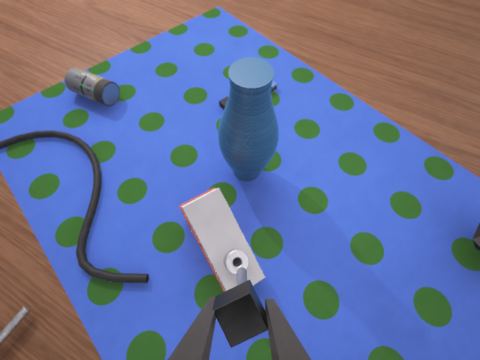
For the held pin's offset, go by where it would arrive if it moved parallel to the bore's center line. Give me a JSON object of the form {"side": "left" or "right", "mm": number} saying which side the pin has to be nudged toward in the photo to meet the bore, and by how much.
{"side": "right", "mm": 2.7}
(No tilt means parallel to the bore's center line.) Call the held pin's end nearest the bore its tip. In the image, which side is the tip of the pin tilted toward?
Right
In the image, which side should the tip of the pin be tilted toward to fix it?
Left
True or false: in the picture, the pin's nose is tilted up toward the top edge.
True
